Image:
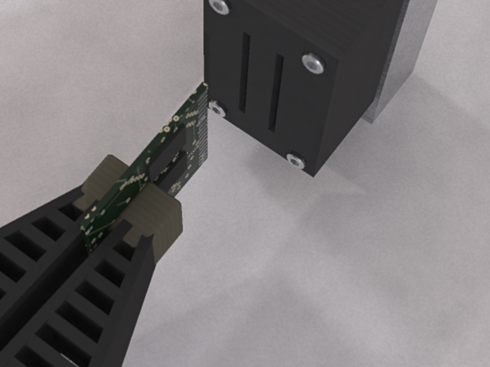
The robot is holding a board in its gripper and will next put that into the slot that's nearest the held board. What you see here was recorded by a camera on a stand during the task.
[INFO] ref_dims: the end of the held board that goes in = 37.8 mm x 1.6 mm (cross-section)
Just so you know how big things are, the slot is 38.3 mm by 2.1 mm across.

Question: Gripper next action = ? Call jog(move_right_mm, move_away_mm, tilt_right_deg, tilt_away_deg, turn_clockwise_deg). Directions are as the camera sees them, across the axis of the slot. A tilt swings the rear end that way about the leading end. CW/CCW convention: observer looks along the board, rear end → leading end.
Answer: jog(-0.1, 0.0, 0, 0, 0)
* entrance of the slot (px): (244, 75)
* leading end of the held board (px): (205, 121)
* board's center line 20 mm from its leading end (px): (155, 180)
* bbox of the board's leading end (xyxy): [202, 81, 208, 156]
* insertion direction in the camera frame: [0.60, -0.74, 0.30]
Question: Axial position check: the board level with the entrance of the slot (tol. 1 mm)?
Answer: no
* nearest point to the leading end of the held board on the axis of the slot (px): (205, 121)
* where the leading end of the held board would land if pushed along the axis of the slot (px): (244, 75)
